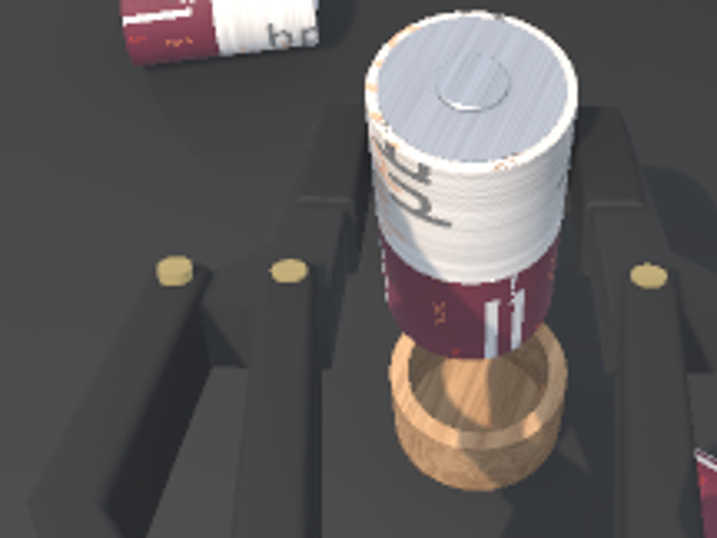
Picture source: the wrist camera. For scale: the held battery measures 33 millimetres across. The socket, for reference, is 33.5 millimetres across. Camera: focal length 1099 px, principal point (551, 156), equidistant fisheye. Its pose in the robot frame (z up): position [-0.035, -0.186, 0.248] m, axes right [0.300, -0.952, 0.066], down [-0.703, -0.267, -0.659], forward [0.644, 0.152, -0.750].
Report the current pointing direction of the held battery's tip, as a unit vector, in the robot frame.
[0.06, 0.02, -1.00]

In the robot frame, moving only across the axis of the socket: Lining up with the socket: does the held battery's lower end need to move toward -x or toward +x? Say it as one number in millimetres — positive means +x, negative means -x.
+6.9

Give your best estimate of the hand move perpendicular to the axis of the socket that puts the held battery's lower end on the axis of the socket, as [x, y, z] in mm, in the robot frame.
[6.9, -0.1, 0.0]

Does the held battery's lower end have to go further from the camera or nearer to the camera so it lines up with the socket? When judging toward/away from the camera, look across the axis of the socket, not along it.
Further

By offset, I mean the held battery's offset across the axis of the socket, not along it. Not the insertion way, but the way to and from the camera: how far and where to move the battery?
6.5 mm farther from the camera

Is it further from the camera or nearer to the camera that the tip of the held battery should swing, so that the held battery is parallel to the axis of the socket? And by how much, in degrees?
Nearer, 4°

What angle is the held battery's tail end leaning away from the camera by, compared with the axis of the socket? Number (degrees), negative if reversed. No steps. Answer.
-4

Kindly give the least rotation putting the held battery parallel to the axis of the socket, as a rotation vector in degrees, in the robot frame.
[-1, 4, 0]

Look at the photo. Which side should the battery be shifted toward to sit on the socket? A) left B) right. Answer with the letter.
B

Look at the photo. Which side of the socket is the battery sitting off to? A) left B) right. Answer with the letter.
A

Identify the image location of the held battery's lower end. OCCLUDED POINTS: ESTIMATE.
(469, 287)

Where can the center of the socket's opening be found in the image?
(478, 369)

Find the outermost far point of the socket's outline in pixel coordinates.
(479, 310)

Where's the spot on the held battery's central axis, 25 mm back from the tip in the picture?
(469, 216)

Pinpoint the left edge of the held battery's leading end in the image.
(386, 285)

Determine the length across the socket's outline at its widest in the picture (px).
142 px

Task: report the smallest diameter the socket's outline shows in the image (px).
121 px

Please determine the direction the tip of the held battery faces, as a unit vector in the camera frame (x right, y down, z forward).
[-0.07, 0.61, 0.79]

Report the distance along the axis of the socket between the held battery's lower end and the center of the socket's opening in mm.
43.7 mm

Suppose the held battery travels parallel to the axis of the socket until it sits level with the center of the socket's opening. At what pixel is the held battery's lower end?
(468, 393)
